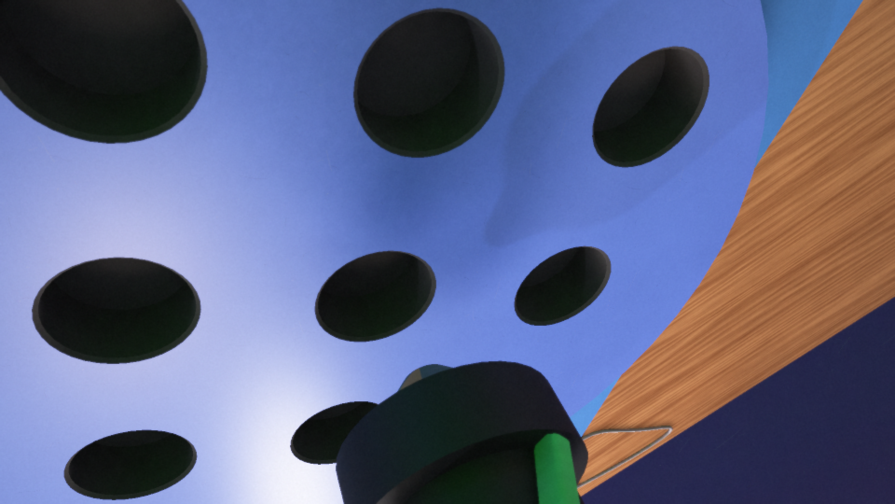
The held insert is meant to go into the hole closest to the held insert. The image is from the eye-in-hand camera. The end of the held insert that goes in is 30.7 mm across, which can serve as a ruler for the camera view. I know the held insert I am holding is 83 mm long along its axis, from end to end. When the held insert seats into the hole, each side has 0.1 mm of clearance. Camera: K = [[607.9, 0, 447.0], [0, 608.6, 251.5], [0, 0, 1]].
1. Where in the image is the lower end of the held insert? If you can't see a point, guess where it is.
(425, 380)
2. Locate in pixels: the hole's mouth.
(377, 298)
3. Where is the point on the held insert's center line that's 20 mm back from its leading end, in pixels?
(453, 447)
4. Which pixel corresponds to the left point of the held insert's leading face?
(403, 389)
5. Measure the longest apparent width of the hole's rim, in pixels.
118 px
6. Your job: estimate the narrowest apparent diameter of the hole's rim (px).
79 px
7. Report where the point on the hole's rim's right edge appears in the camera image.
(431, 277)
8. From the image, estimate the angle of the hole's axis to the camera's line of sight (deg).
48°
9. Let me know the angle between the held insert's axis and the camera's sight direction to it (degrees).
56°
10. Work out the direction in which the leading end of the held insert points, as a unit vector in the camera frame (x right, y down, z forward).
[-0.34, -0.64, 0.69]
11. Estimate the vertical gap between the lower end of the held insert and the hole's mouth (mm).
21 mm
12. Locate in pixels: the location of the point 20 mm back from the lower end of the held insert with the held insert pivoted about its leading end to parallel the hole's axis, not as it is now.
(453, 447)
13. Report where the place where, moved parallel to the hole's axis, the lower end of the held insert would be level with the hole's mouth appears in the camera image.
(401, 320)
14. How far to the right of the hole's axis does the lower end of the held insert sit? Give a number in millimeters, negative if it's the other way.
4
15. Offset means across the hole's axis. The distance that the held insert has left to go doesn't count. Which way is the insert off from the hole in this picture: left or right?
right
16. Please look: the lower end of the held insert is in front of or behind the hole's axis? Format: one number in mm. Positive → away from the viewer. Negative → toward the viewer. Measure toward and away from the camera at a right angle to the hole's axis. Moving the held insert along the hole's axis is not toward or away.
12
